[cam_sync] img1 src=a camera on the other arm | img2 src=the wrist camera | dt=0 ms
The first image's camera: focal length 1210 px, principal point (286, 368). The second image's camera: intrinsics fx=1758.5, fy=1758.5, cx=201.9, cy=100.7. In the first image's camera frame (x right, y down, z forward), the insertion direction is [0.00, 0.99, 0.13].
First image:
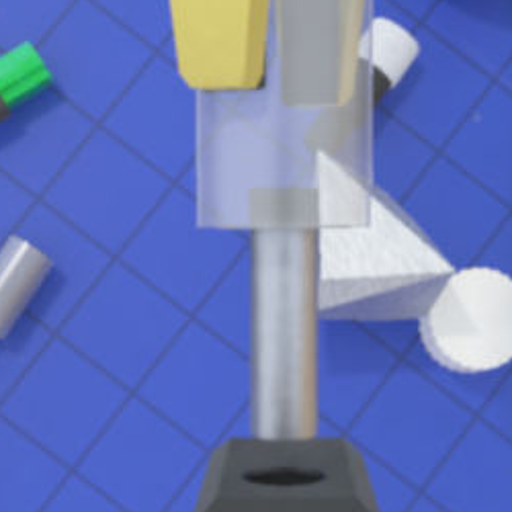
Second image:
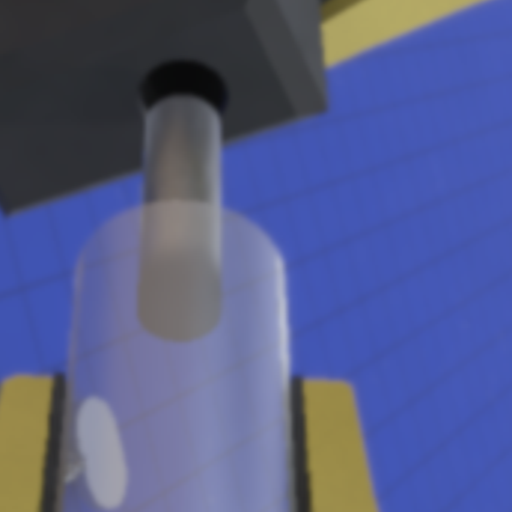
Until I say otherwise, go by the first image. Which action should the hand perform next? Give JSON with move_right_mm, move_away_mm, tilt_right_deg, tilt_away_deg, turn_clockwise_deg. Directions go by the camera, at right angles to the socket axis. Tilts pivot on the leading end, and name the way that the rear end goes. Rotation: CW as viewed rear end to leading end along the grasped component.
{"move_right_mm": 0.0, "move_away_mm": 0.0, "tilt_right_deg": 0, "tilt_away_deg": 0, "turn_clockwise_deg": 0}
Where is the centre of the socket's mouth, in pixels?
(284, 476)
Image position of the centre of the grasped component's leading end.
(284, 434)
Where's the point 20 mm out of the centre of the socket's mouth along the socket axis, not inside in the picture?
(284, 227)
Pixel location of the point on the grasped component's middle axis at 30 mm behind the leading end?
(284, 52)
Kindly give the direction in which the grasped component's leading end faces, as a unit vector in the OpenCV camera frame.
[0.00, 0.99, 0.13]
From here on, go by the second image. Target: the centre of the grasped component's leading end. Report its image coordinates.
(182, 124)
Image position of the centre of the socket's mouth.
(182, 96)
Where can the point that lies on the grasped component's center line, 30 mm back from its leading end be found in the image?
(177, 433)
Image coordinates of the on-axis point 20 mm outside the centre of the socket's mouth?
(179, 278)
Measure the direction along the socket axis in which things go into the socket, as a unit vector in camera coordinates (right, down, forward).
[0.00, -0.60, 0.80]
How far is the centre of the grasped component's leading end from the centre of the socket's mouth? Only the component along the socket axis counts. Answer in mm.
3.4 mm
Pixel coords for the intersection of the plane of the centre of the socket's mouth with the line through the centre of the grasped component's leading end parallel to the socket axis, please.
(182, 96)
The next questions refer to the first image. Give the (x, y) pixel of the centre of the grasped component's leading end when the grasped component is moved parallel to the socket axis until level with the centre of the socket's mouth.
(284, 476)
